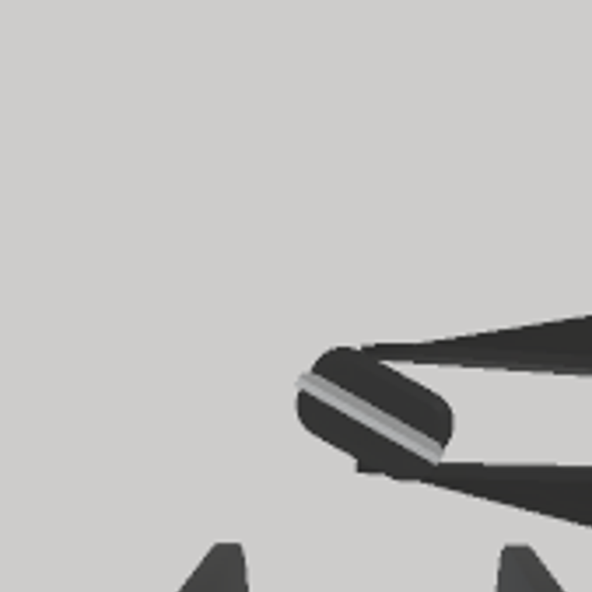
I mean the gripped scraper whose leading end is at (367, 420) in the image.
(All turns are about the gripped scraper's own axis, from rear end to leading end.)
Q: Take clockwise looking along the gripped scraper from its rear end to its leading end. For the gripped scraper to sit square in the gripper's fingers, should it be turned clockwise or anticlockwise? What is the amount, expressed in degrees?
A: Clockwise, 27°
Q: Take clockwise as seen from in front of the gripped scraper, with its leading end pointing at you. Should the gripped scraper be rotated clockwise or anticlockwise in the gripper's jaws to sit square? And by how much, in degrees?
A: Anticlockwise, 27°
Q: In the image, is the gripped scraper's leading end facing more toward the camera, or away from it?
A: Toward
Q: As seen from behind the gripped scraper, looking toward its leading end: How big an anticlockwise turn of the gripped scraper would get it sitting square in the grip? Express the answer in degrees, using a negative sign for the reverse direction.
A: -27
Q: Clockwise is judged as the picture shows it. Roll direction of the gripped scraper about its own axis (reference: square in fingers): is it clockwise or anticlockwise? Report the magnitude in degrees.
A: Clockwise, 27°
